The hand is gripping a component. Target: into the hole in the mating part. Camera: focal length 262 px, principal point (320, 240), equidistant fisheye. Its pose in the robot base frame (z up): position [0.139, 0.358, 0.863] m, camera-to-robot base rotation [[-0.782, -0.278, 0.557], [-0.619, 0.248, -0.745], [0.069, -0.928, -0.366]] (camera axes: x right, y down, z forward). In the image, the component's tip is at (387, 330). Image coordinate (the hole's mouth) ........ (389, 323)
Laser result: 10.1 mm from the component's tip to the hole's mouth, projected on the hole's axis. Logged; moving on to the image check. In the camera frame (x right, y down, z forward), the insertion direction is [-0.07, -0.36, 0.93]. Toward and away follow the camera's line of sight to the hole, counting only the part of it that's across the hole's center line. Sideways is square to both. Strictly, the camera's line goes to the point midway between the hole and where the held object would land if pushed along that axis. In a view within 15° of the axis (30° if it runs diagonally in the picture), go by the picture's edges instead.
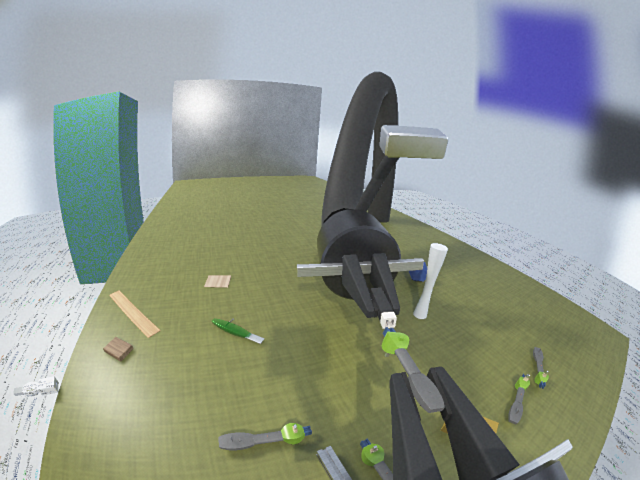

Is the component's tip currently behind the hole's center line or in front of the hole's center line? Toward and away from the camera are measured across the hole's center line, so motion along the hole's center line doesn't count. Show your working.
Leading end at (387, 330), hole at (389, 323)
Gap along the axis ≈ 10.1 mm
Pushed straight in, it lands at (383, 320)
Its miss has a component of 5.2 px toward the viewer
Scale that way ≈ 1.09 px/mm
Offset = 5.2 / 1.09 = 4.8 mm
Answer: in front
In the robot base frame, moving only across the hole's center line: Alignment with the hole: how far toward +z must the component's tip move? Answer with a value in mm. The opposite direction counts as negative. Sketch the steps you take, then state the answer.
Move to the right ≈ 3.1 mm, along [-0.64, -0.59, 0.49]
Move away from the viewer ≈ 4.7 mm, along [-0.37, -0.33, -0.87]
z: 3.1 × 0.49 + 4.7 × -0.87 = -2.6 mm
Answer: -2.6
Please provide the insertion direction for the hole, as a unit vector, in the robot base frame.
[0.67, -0.74, -0.01]
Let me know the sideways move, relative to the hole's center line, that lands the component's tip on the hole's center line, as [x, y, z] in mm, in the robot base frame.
[-3.7, -3.4, -2.6]
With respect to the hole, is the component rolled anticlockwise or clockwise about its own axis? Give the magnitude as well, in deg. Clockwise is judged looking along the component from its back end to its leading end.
Can't tell exactly from this view: probably between 40° clockwise and 2° anticlockwise. A closer look or another angle would help.
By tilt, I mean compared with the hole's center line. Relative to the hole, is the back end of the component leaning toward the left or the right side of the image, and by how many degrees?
Toward the right side, 6 degrees
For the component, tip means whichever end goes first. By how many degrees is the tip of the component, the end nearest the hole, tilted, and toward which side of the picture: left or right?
6° to the left
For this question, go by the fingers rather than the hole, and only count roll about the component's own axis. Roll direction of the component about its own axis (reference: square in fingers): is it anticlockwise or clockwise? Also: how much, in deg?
Unclear from this view: somewhere between 51° clockwise and 9° clockwise. A closer look or another angle would help.
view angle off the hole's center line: 44°
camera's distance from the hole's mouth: 17.7 cm
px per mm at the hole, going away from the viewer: 1.1
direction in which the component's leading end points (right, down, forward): [-0.15, -0.30, 0.94]
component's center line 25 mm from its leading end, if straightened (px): (399, 358)
